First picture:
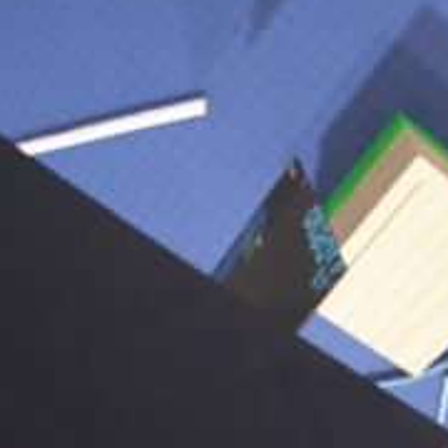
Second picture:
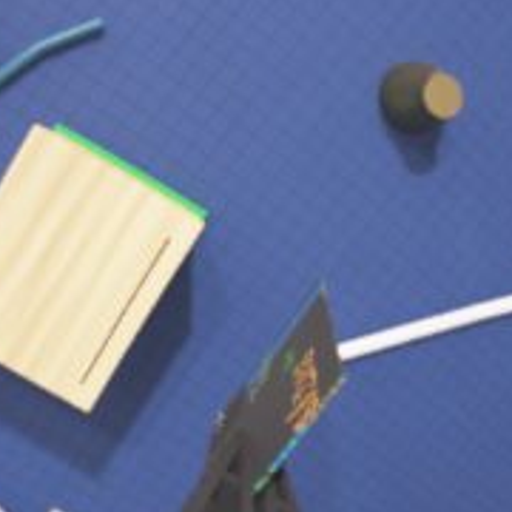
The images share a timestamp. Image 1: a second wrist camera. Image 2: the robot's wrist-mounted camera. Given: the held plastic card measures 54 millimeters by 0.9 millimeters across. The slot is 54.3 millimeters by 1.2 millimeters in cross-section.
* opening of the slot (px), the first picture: [372, 238]
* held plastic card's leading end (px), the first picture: [249, 221]
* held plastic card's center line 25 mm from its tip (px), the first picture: [252, 251]
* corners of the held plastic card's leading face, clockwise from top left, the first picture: [293, 157], [295, 159], [209, 280], [207, 279]
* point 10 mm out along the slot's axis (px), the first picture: [373, 250]
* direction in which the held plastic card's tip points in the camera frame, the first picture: [-0.05, -0.38, 0.92]
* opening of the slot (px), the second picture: [123, 313]
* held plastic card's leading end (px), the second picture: [267, 352]
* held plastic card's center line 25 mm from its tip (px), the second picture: [263, 381]
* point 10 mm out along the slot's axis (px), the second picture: [121, 320]
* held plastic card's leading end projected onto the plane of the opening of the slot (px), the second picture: [259, 339]
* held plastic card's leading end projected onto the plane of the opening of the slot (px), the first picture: [256, 205]
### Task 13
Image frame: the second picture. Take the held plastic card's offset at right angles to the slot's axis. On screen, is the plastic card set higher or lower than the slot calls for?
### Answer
lower
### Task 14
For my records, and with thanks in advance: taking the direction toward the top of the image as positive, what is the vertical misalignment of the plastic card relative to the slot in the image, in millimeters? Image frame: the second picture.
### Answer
-9 mm
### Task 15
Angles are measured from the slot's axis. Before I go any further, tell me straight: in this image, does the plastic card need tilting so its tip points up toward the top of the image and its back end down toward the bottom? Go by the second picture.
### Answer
No
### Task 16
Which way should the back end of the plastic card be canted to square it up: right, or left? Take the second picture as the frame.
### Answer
It should be canted right.
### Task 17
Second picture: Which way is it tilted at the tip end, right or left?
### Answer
right
